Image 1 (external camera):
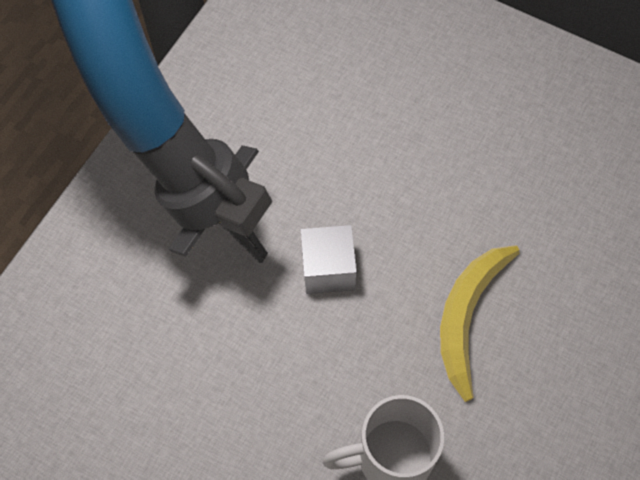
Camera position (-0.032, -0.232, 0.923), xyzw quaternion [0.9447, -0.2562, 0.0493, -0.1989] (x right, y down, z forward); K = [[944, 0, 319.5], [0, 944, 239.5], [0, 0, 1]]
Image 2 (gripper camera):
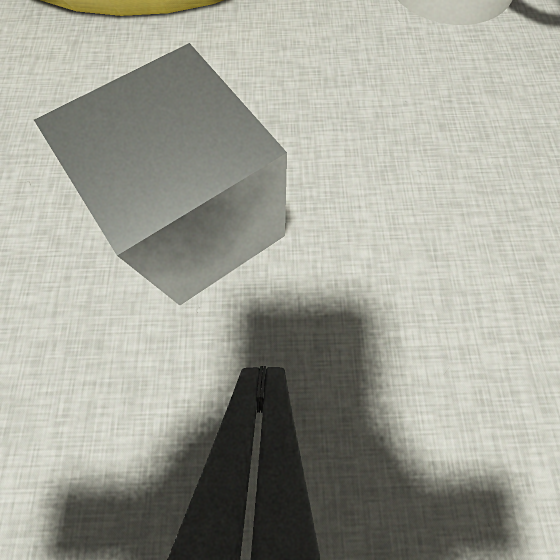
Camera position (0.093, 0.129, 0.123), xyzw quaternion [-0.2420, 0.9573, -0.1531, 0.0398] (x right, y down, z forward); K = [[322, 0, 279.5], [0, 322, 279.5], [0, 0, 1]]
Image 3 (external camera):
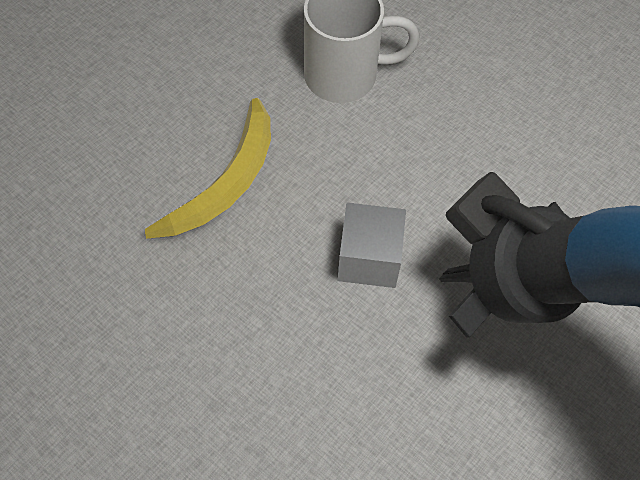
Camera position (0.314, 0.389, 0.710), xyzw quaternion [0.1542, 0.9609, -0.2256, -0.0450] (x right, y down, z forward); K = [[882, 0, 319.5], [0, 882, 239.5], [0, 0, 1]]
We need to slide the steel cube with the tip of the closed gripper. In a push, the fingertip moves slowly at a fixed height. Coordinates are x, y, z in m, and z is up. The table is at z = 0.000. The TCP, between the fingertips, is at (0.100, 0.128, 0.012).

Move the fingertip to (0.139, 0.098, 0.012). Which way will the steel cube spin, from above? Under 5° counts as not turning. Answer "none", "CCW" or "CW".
none
